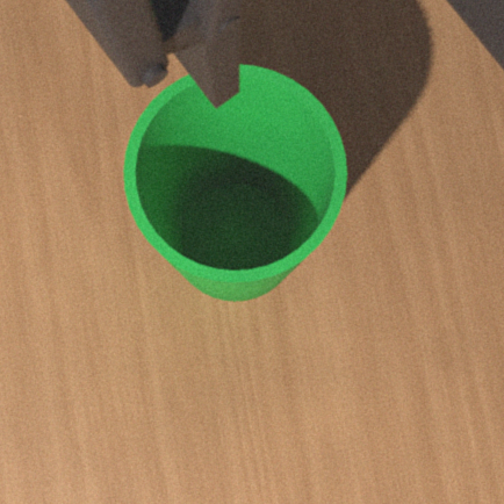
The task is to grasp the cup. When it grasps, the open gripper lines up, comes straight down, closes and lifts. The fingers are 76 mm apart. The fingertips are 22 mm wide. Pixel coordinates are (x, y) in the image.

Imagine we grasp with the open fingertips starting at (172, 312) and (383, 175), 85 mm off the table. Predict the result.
It's held firmly, and lifts cleanly.
